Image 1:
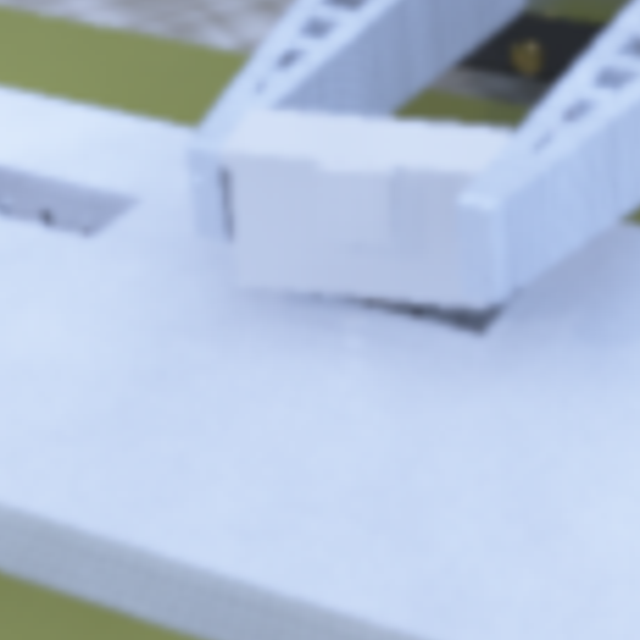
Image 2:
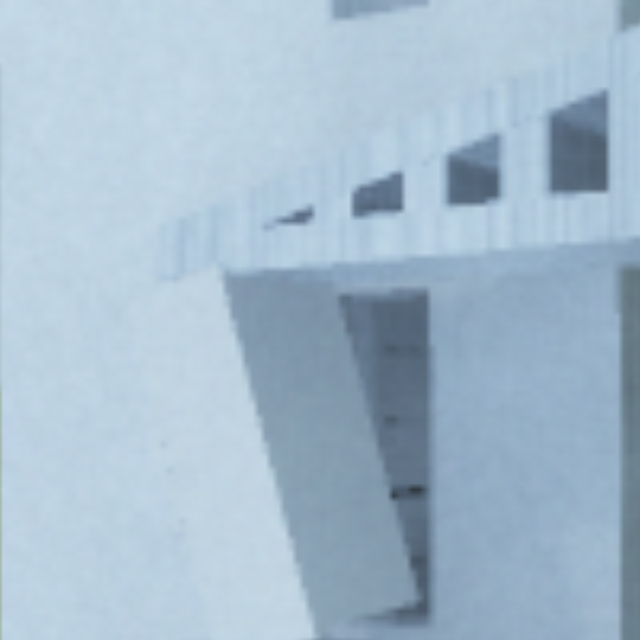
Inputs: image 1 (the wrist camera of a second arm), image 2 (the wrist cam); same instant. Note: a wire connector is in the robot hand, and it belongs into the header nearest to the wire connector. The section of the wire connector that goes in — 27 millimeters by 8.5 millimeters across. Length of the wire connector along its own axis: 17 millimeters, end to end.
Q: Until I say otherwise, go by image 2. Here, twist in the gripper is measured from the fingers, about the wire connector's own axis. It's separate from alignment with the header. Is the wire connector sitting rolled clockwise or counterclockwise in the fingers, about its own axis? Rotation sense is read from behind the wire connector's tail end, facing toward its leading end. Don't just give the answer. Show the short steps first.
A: Across its leading end, its midline runs from (293, 298) to (377, 613)
Square in the fingers, that would run from (330, 289) to (339, 616)
So it's rolled about 15° counterclockwise
Final answer: Counterclockwise
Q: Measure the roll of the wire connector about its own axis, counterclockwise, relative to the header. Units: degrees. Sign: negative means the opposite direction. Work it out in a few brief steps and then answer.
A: Across its leading end, its midline runs from (293, 298) to (377, 613)
Matched to the header, that would run from (330, 289) to (339, 616)
So it's rolled about 15° counterclockwise
Final answer: 15
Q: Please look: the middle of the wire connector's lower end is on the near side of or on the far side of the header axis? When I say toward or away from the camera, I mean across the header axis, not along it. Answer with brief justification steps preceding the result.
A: Image 2: leading end at (335, 454), header at (381, 457)
Image 1: leading end at (372, 275), header at (390, 284)
Let g be the gap along the axis, d the offset away from image 2's camera, and s the offset downward in image 2
s ≈ -0.4 mm
In image 2 it looks 3.8 mm out along the axis: 0.49 g + 0.87 d = 3.8
In image 1 it looks 1.1 mm out along the axis: 0.83 g - 0.48 d - 0.3 s = 1.1
Solving: g = 2.8 mm, d = 2.8 mm
Final answer: Far side
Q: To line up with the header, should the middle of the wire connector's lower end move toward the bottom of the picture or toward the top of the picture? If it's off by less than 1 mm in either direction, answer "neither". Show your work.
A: Leading end at (335, 454), header at (381, 457)
Gap along the axis ≈ 2.8 mm
Pushed straight in, it lands at (352, 453)
Its miss has a component of 4.8 px toward the top of the picture
Scale that way ≈ 12.01 px/mm
Offset = 4.8 / 12.01 = 0.4 mm
Final answer: neither
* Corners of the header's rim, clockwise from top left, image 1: (259, 280), (306, 237), (522, 287), (483, 335)
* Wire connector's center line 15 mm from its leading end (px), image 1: (368, 156)
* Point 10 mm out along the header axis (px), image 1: (384, 206)
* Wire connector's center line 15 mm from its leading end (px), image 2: (232, 464)
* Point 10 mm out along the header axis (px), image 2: (318, 459)
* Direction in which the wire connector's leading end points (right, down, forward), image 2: [0.58, -0.06, 0.81]
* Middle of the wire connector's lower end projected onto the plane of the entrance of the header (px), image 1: (374, 297)
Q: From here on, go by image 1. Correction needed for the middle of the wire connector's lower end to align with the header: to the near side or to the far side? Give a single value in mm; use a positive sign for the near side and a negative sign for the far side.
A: -2.1
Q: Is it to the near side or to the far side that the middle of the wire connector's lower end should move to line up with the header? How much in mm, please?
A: Far side, 2.1 mm
